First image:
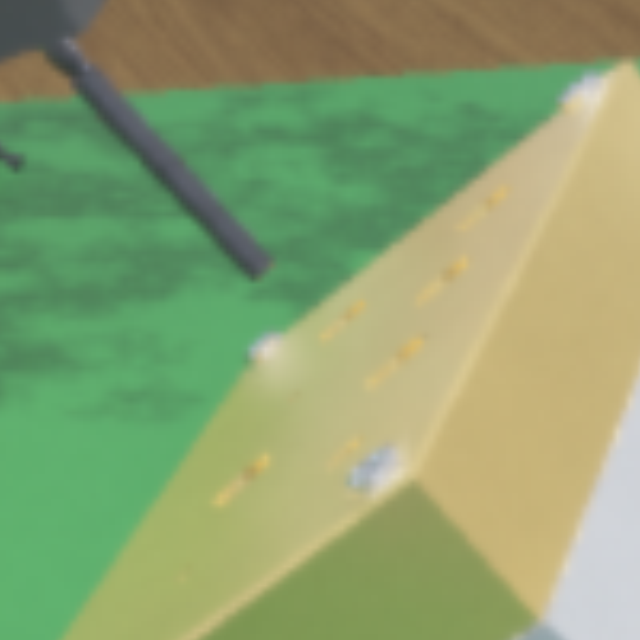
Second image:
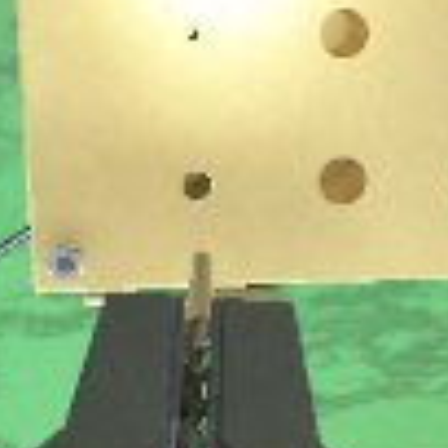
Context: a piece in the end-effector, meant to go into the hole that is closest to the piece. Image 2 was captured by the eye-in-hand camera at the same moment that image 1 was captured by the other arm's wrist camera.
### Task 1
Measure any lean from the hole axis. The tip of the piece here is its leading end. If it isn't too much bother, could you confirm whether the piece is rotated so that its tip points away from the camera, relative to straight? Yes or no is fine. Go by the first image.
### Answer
Yes
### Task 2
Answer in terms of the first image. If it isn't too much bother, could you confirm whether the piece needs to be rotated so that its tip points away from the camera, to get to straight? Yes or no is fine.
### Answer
No
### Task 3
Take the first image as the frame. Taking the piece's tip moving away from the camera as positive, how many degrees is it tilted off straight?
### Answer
6°
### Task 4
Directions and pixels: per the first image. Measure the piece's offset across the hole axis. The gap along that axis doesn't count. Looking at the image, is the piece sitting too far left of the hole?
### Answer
No
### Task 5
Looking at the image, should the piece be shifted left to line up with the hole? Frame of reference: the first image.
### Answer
Yes
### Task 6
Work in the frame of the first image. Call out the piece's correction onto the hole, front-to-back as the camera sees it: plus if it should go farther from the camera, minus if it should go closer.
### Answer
+3.8 mm
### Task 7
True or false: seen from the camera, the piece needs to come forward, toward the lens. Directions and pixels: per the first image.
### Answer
False
